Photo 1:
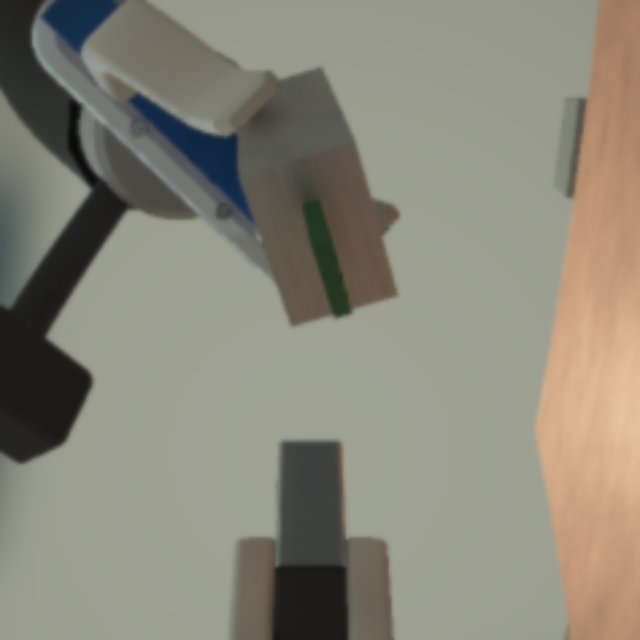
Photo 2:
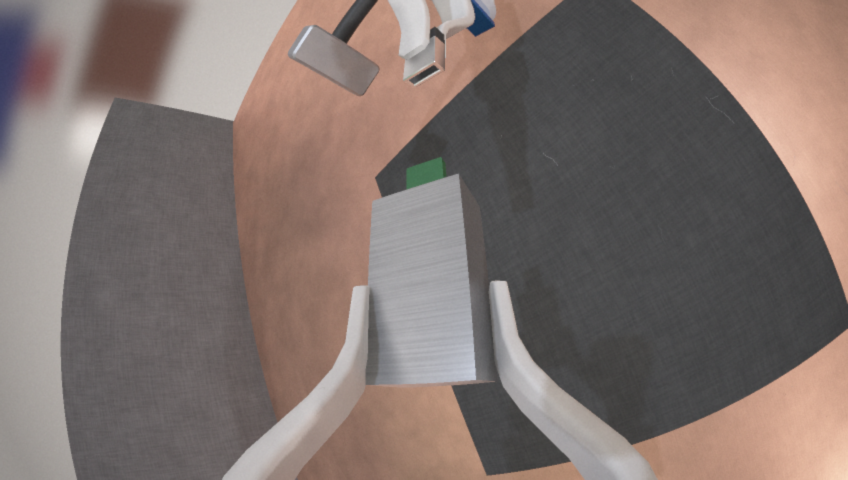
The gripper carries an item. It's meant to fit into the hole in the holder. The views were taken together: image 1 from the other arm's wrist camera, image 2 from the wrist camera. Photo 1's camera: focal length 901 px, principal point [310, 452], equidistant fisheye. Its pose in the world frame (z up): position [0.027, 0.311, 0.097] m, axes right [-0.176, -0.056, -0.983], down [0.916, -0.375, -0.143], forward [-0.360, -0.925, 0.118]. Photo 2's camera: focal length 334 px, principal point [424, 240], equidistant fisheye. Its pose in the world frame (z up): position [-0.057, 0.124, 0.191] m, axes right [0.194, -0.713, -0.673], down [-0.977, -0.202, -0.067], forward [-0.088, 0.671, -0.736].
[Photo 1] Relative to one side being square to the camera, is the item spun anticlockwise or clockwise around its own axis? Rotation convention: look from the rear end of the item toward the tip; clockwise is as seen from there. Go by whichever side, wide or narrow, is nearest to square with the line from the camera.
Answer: clockwise
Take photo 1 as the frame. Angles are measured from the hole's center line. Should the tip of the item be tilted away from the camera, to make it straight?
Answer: Yes
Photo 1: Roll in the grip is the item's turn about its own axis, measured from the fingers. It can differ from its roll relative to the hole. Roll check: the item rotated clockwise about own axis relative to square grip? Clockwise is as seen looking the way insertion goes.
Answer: no
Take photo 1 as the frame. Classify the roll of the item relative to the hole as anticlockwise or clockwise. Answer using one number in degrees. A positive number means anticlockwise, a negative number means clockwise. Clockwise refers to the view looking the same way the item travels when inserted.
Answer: -16
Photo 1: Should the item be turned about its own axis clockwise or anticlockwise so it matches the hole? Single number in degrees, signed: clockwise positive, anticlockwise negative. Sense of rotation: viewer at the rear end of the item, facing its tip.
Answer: -16
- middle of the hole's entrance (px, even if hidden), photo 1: [310, 491]
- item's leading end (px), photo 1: [332, 280]
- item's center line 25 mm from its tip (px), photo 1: [316, 216]
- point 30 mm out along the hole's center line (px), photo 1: [310, 324]
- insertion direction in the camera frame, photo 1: [0.00, 0.72, -0.70]
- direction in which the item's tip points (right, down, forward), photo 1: [0.08, 0.60, -0.80]
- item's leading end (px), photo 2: [425, 164]
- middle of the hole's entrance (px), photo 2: [423, 75]
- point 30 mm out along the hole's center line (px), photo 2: [420, 135]
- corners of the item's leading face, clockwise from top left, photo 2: [407, 168], [440, 156], [444, 161], [411, 172]
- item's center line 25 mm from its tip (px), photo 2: [428, 230]
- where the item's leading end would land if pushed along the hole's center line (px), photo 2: [428, 79]
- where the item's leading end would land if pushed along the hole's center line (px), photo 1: [338, 491]
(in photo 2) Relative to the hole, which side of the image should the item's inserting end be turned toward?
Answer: Right
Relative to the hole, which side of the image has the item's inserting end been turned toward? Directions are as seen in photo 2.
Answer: Left
